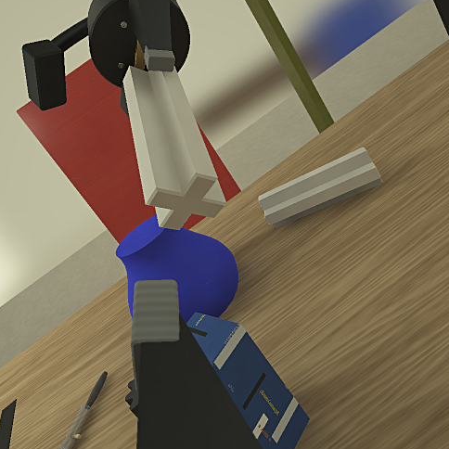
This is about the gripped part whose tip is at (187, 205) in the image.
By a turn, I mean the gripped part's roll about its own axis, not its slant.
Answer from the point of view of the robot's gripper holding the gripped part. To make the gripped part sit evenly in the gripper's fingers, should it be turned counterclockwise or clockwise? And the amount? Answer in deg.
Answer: Clockwise, 16.7°

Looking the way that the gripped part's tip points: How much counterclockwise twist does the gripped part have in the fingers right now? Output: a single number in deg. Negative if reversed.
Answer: 16.7

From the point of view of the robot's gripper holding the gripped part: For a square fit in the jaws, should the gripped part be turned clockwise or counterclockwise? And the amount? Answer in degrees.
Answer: Clockwise, 16.7°
